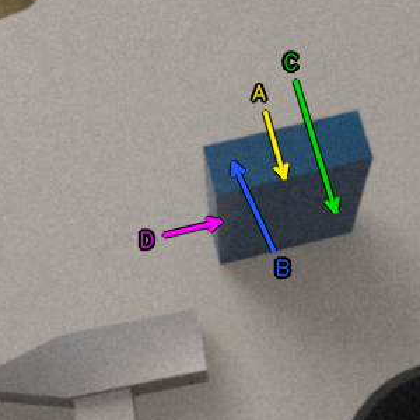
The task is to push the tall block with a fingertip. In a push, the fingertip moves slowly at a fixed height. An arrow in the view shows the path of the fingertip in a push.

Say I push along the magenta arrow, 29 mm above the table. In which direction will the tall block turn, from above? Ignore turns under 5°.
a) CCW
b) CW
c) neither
c
